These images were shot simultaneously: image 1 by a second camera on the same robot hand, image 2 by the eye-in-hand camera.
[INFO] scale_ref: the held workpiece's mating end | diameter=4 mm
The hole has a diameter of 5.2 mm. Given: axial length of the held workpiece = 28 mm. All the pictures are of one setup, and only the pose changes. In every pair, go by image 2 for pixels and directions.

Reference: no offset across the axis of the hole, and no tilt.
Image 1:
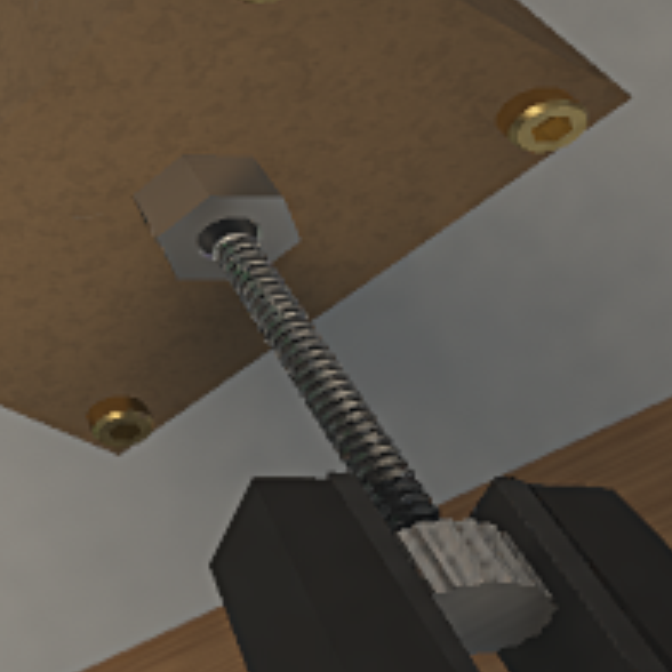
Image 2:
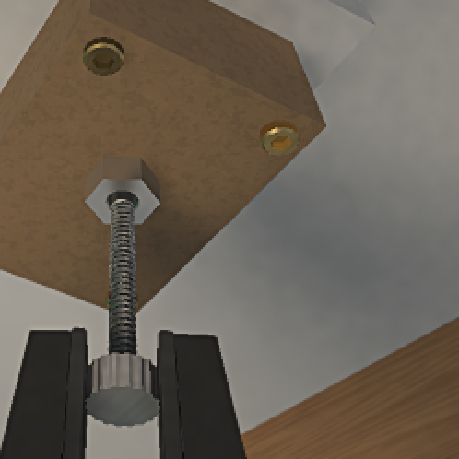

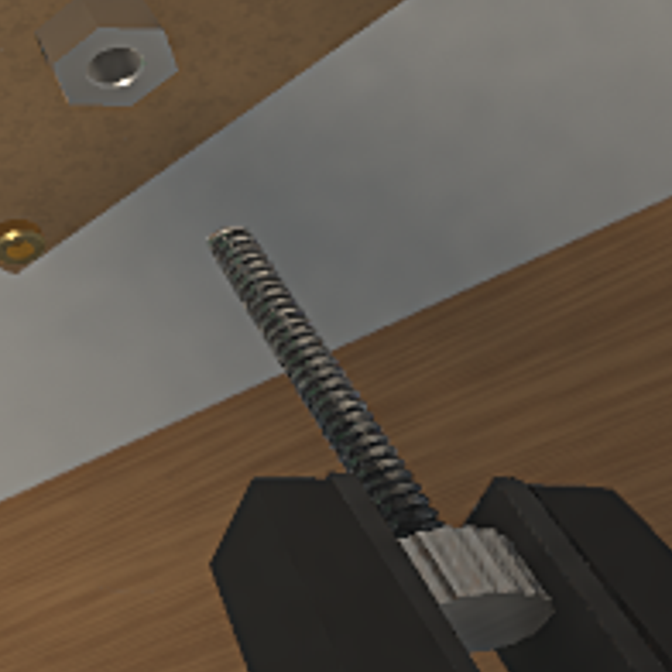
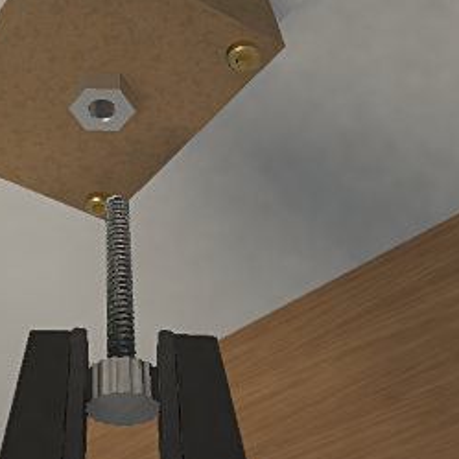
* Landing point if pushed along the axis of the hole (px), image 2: (118, 121)

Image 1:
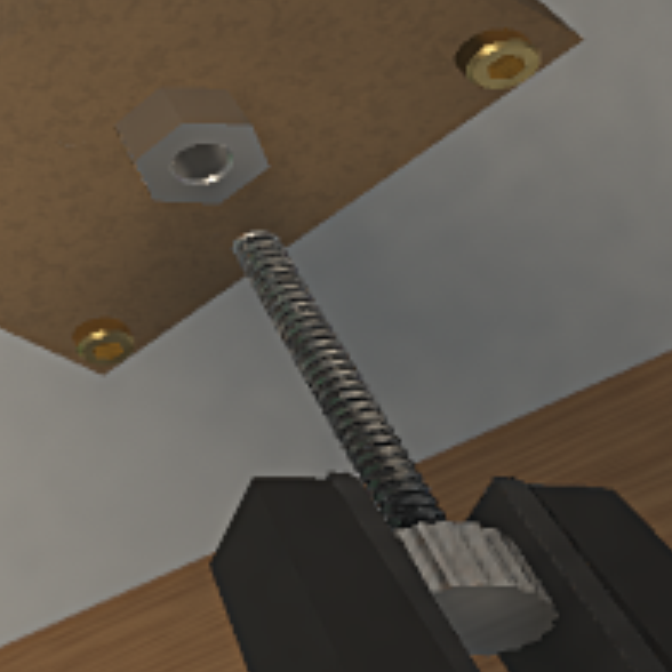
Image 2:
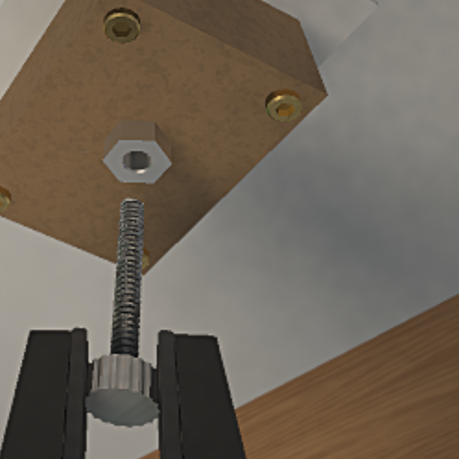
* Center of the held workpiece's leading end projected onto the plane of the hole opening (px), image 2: (133, 156)

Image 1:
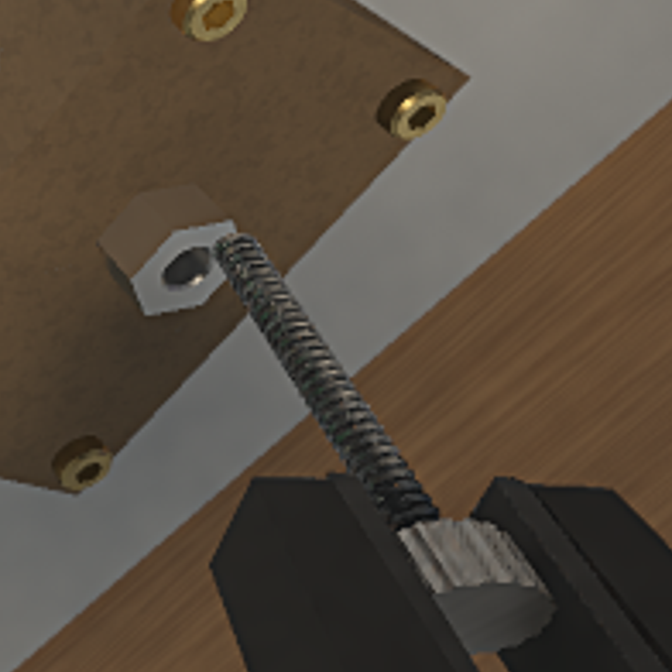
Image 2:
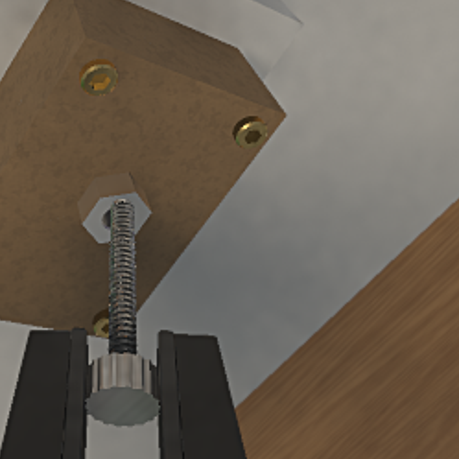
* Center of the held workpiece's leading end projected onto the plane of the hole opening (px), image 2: (118, 191)

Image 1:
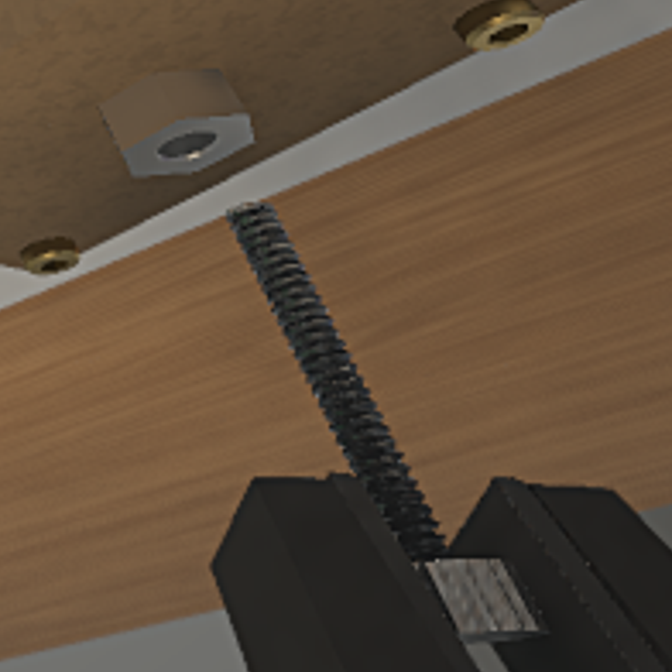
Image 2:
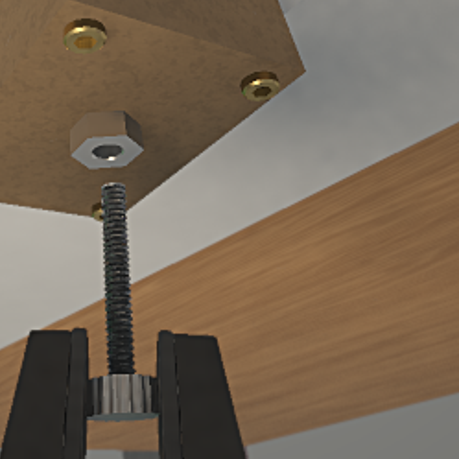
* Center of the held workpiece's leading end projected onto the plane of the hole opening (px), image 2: (109, 145)

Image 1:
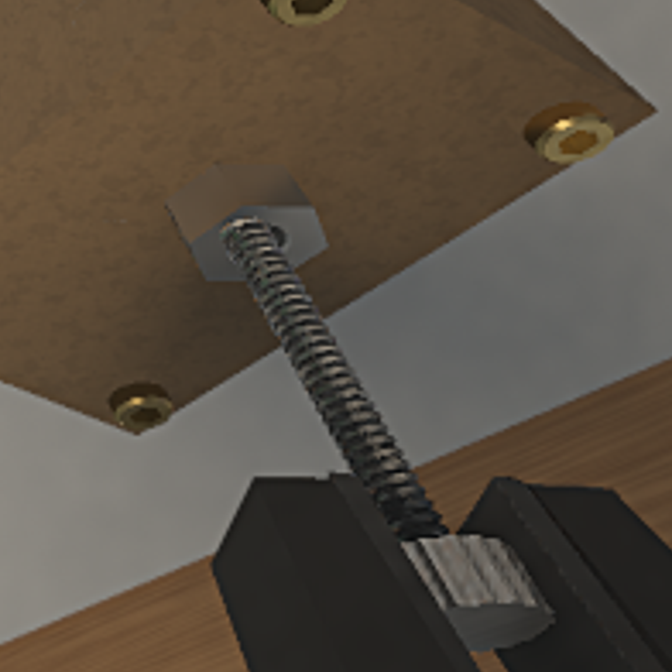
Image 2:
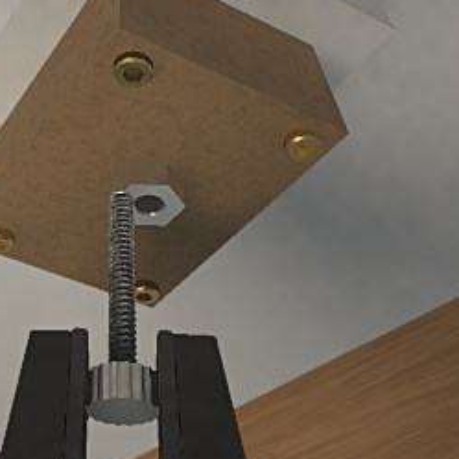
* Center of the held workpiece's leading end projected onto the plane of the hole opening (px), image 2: (121, 182)
